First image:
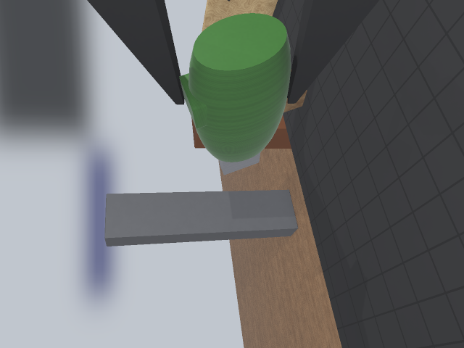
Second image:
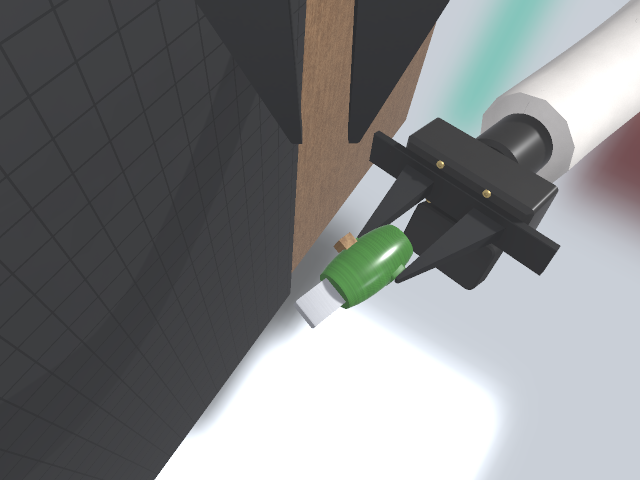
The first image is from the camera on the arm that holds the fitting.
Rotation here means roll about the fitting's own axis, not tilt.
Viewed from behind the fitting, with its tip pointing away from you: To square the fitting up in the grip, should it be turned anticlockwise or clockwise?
Clockwise
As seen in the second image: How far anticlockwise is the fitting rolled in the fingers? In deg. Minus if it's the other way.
-20.9
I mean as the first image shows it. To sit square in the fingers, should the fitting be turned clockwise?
Yes
